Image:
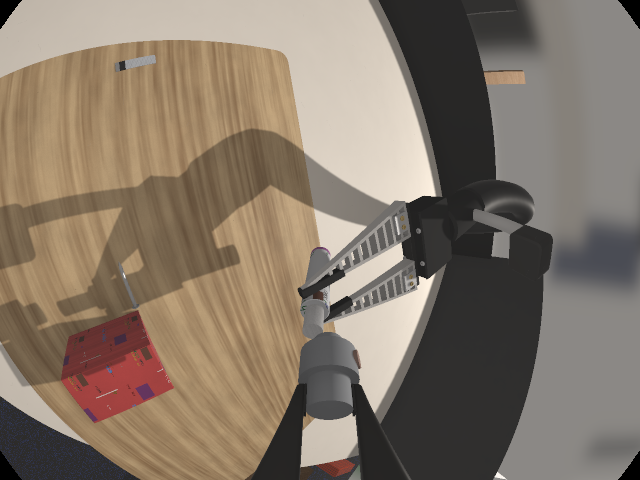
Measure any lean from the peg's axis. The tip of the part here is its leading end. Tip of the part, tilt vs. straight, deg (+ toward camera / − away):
1.9°
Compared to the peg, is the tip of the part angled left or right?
Left.
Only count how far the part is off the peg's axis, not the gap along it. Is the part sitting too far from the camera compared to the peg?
No
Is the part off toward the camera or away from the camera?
toward the camera
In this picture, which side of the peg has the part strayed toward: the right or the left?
It has strayed toward the right.
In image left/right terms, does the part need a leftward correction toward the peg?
Yes
